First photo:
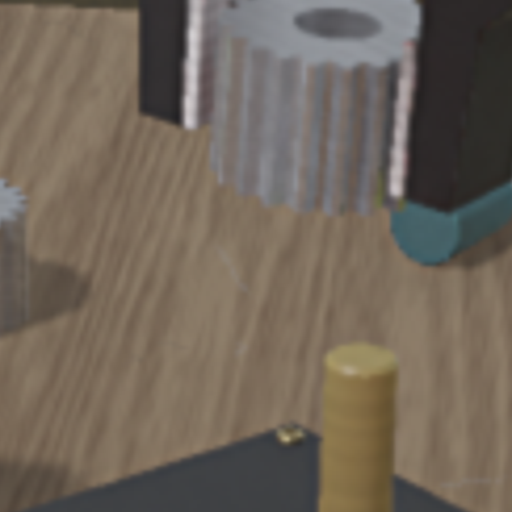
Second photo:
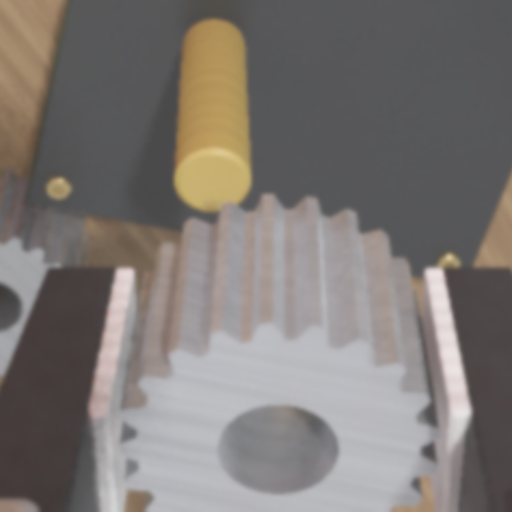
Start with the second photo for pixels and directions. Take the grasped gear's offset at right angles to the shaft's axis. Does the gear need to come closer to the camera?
Yes.
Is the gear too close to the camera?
No.
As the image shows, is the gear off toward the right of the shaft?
Yes
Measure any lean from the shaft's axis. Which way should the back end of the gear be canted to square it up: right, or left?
It should be canted right.
